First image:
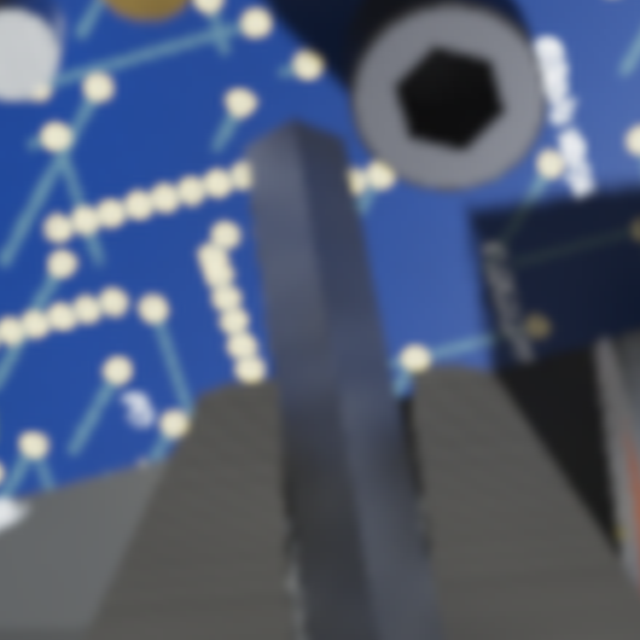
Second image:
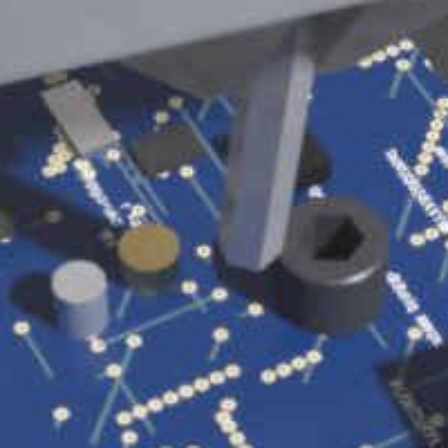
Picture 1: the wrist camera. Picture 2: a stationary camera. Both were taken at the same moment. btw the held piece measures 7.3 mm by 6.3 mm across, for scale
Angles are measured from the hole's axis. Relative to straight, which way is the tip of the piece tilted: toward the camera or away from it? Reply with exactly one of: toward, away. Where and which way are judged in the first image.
toward

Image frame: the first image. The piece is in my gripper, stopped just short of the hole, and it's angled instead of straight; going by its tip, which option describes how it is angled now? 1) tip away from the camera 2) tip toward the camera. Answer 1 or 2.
2

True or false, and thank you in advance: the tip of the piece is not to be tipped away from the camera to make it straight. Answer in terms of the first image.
False

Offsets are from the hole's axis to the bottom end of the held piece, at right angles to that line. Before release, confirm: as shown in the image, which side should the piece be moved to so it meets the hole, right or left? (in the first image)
Right

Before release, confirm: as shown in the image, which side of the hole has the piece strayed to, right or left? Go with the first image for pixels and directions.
Left

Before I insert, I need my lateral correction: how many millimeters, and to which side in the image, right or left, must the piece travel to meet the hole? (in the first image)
10.3 mm, right

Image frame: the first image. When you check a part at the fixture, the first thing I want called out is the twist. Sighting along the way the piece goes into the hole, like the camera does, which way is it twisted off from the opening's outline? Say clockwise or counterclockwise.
clockwise

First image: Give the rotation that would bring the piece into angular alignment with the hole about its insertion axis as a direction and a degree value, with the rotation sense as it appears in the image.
anticlockwise 11 deg

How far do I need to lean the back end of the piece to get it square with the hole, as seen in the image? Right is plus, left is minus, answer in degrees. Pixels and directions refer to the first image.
-2°

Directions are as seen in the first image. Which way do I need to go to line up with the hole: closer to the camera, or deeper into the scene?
Closer to the camera.

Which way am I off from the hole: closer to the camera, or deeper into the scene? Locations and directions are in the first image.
Deeper into the scene.

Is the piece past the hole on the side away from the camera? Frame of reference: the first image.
Yes
